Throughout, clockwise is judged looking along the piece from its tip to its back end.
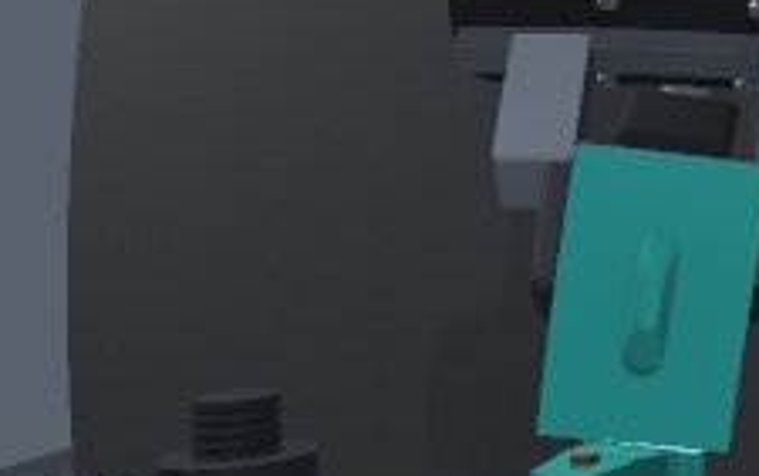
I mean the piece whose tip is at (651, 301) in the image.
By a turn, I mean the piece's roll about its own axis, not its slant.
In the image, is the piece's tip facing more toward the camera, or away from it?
Toward
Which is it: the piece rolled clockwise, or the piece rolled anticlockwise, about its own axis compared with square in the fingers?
Clockwise
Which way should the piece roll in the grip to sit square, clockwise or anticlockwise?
Anticlockwise
